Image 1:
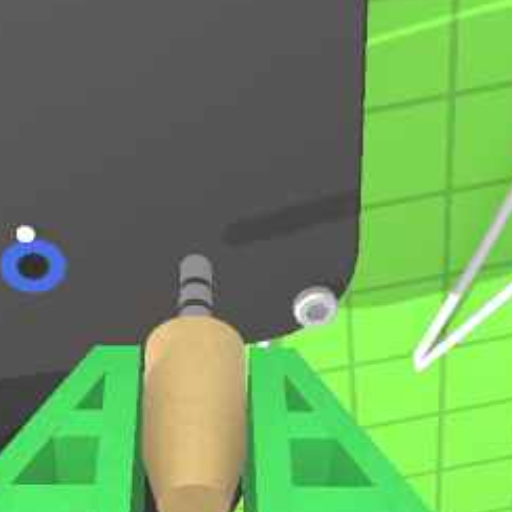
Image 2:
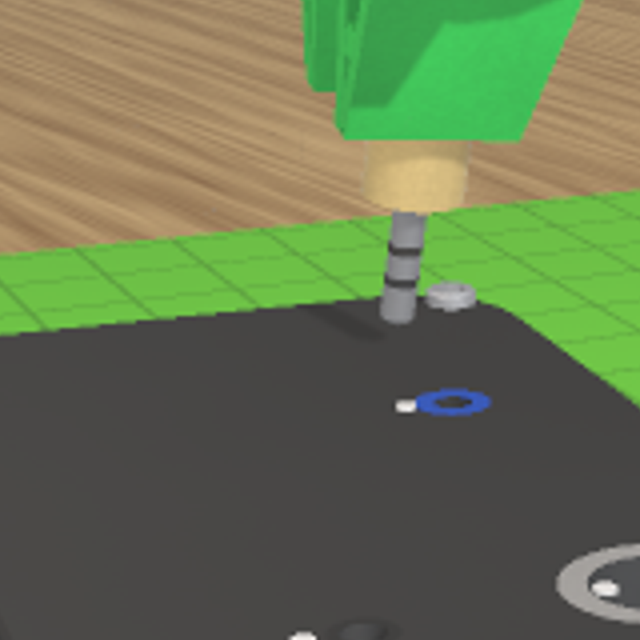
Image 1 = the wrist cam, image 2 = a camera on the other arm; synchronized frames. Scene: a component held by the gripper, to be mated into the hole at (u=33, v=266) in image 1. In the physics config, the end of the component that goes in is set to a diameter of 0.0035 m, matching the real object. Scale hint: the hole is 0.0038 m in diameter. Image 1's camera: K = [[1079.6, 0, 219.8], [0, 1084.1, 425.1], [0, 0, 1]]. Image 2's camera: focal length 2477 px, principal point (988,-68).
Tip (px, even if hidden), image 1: (196,263)
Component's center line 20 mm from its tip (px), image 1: (194,394)
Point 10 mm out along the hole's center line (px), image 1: (35,322)
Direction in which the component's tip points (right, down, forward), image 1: [-0.01, -0.76, 0.65]
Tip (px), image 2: (396,320)
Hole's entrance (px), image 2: (452,402)
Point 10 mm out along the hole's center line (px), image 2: (455,304)
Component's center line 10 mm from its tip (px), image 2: (407,230)
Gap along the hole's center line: 3.2 mm
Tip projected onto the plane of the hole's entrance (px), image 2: (395,349)
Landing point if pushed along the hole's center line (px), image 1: (192,247)
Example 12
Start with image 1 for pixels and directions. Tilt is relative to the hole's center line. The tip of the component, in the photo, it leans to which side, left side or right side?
right
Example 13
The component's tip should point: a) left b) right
a
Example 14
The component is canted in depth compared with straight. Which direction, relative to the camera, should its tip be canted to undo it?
Away from the camera
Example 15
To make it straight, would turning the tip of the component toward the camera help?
No
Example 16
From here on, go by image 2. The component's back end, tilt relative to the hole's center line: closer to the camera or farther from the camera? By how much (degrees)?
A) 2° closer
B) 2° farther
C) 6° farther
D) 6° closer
D
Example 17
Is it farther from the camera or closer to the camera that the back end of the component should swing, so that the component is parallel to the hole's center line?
Farther
